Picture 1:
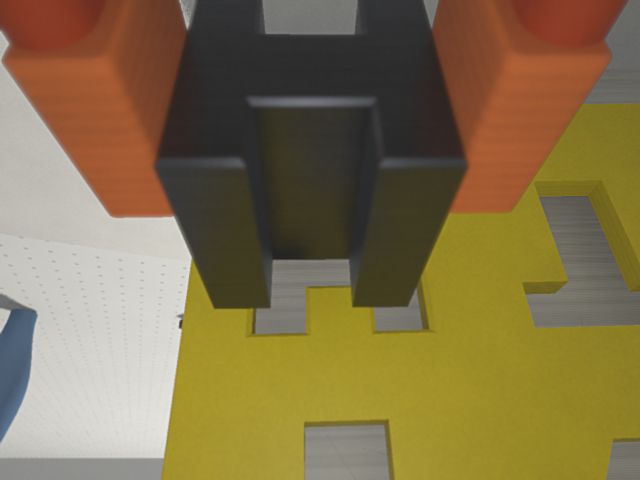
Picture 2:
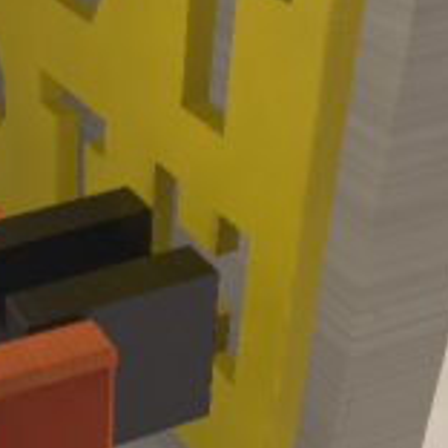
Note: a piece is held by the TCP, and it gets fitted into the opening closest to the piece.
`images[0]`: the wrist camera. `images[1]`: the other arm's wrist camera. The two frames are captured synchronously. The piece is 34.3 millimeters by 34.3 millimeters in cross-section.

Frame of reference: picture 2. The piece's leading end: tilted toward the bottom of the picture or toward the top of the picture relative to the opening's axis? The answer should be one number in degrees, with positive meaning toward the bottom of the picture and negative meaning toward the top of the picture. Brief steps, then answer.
Leading end at [169, 297]
10 mm back along its center line: [124, 310]
If it were straight, that would be at [125, 309]
The difference has a component of 0.9 px toward the bottom of the picture
At about 5.1 px/mm, that's 0.9 / 5.1 = 0.2 mm
Its tail end leans asin(0.2 / 10) = 1° that way, so its leading end points toward the top of the picture
Answer: -1
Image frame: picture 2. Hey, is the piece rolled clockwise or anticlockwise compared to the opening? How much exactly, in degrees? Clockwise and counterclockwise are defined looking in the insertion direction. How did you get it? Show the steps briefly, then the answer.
Across its leading end, its midline runs from [167, 361] to [172, 227]
Matched to the opening, that would run from [167, 362] to [172, 227]
So it's rolled about 1° clockwise
Answer: 1° clockwise
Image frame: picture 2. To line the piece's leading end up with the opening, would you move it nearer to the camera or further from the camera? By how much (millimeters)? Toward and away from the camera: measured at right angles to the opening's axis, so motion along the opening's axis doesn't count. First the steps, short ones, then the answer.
Picture 2: leading end at [169, 297], opening at [189, 272]
Picture 1: leading end at [310, 230], opening at [336, 251]
Let g be the gap along the axis, d the offset away from picture 2's camera, and s the offset downward in picture 2
s ≈ 3.9 mm
In picture 2 it looks 5.1 mm out along the axis: 0.89 g + 0.47 d = 5.1
In picture 1 it looks -5.5 mm across the axis (right is positive): 0.7 d - 0.71 s = -5.5
Solving: g = 7.8 mm, d = -3.9 mm
Answer: 3.9 mm further
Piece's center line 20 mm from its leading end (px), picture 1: [310, 160]
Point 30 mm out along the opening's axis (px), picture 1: [344, 156]
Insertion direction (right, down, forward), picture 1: [-0.01, 0.52, 0.85]
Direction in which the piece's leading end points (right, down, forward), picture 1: [-0.02, 0.55, 0.84]
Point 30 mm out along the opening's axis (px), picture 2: [57, 307]
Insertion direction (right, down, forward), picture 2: [0.93, -0.23, 0.28]
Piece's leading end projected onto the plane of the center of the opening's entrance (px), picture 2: [203, 288]
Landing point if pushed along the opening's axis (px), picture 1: [311, 249]
